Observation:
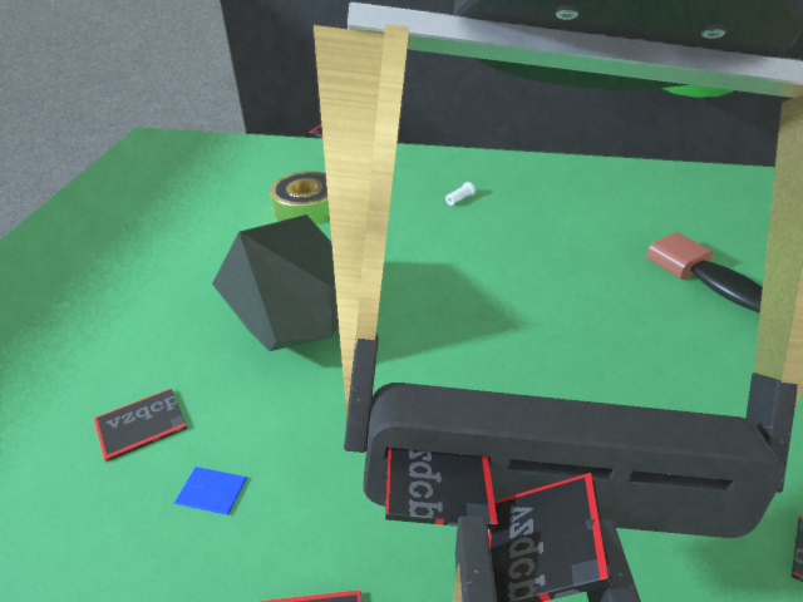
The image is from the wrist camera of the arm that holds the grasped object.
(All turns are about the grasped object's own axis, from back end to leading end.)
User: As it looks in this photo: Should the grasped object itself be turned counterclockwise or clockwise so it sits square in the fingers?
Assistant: Clockwise
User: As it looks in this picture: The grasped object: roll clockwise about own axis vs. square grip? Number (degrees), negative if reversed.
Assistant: -28
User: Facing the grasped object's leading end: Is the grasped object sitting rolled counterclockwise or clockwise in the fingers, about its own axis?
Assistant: Clockwise
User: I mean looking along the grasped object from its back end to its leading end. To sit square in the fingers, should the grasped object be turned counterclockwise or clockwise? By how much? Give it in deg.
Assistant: Clockwise, 28°
